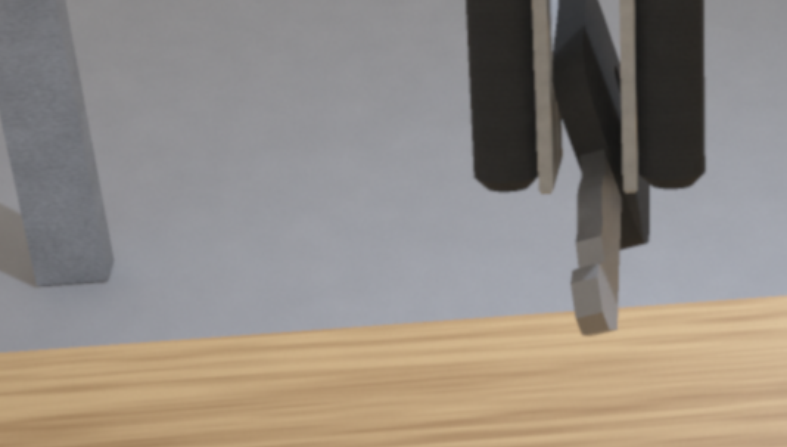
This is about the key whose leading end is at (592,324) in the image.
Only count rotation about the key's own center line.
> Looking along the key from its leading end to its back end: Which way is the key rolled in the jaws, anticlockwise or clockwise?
anticlockwise
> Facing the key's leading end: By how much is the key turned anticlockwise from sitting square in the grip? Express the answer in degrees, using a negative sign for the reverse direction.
15
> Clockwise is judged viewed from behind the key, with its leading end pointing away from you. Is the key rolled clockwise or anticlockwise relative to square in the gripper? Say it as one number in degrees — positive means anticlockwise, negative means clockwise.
-15
